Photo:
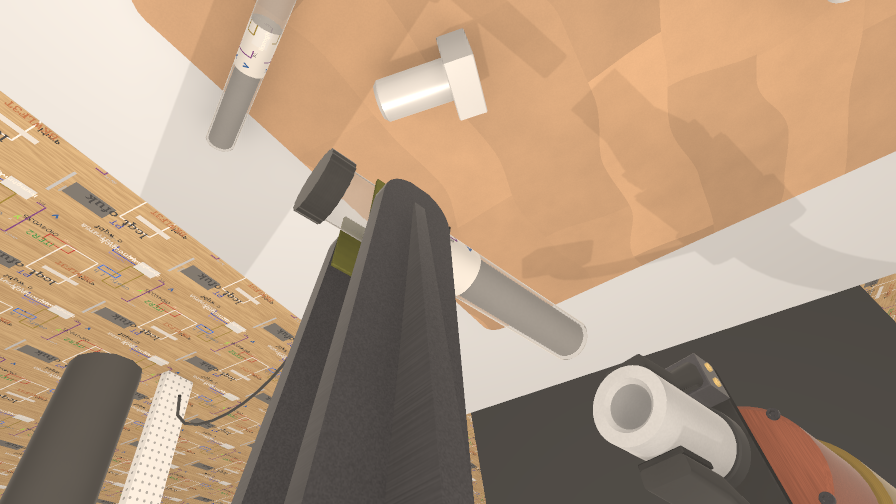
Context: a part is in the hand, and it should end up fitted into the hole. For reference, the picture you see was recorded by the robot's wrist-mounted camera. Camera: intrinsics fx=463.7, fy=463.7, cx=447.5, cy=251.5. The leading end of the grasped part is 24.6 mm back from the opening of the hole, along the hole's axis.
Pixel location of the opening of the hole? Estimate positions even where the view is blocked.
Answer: [627, 404]

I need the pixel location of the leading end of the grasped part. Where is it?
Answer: [571, 340]

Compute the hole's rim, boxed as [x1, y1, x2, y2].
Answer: [607, 382, 648, 427]

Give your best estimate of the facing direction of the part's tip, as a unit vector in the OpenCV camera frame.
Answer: [0.76, 0.49, 0.43]

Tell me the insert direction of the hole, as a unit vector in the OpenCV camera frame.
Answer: [0.76, 0.49, 0.43]

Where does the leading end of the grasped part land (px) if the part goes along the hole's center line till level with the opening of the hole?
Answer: [615, 368]

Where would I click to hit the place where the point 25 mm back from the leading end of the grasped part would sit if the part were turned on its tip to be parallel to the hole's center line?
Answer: [519, 308]

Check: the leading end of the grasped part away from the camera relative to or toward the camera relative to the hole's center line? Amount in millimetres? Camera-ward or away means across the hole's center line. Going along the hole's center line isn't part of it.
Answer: away, 11 mm
